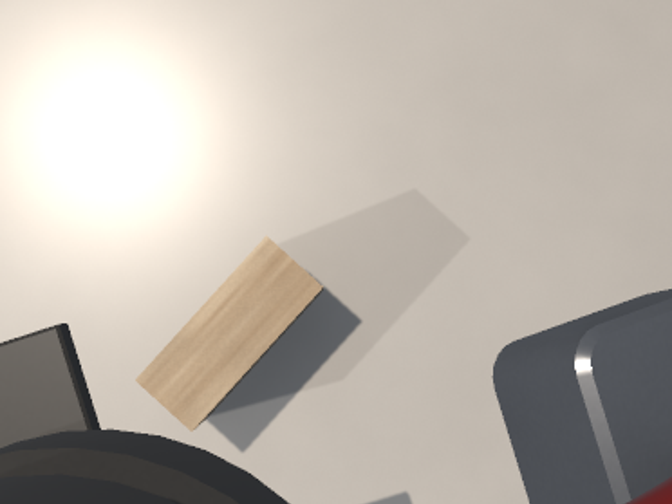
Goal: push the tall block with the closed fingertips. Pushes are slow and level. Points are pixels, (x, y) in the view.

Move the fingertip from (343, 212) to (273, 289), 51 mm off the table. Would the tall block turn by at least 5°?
No.
